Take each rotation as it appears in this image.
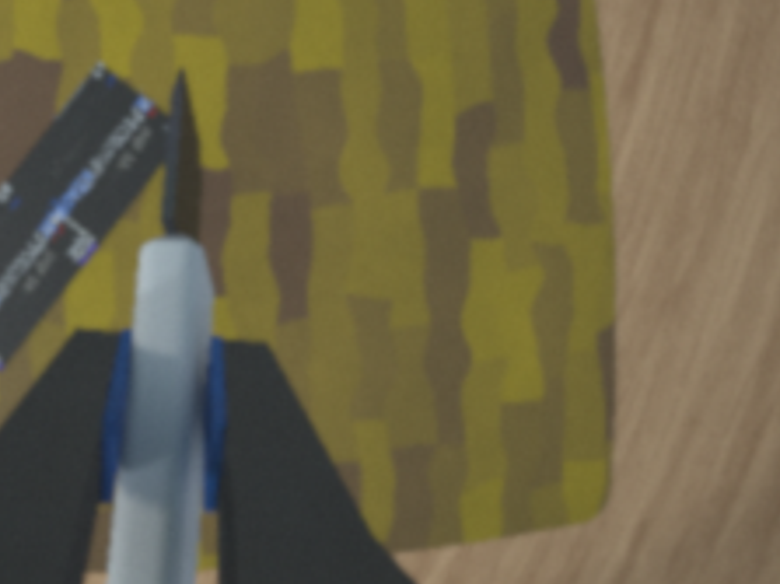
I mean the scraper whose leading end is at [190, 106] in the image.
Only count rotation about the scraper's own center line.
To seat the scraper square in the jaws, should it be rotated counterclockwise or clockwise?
Clockwise
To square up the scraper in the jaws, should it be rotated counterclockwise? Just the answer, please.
No
